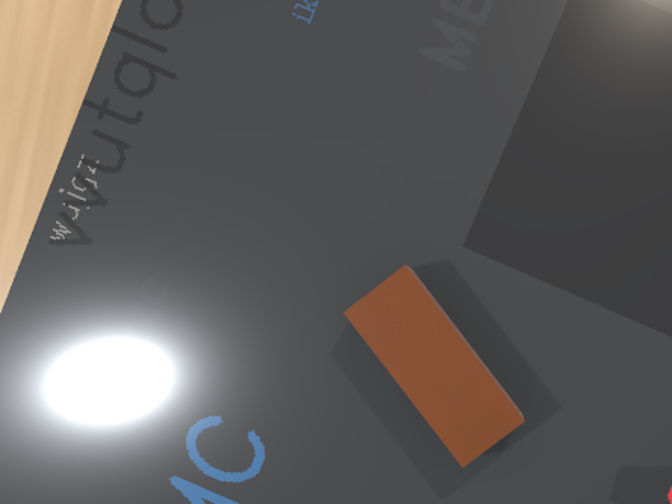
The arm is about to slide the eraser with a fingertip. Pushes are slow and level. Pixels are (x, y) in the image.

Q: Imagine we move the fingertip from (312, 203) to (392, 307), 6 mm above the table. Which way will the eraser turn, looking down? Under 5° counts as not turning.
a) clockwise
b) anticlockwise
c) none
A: c
